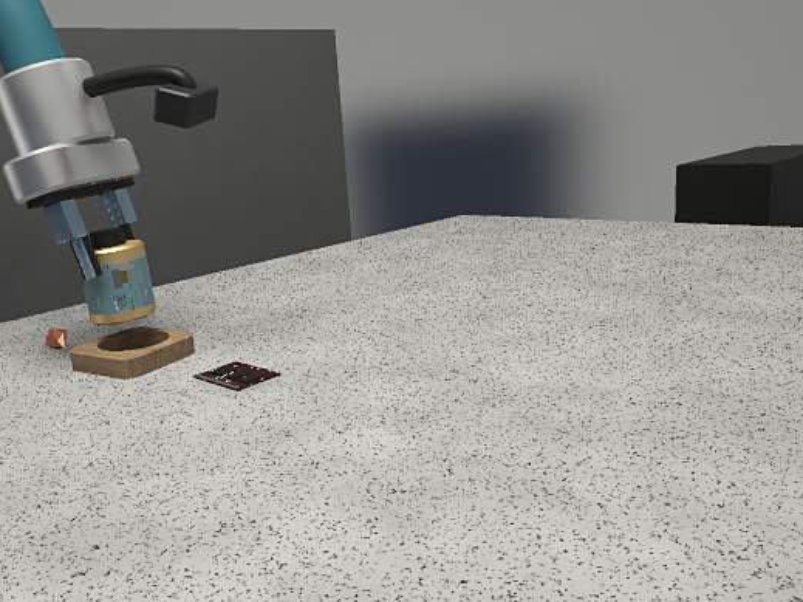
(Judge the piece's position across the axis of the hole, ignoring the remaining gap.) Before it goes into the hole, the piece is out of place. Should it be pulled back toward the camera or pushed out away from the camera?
Pulled back
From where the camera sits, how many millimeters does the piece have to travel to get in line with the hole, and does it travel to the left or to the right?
4 mm, to the right
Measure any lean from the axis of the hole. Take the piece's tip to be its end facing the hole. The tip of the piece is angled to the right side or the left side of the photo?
It is angled to the right side.
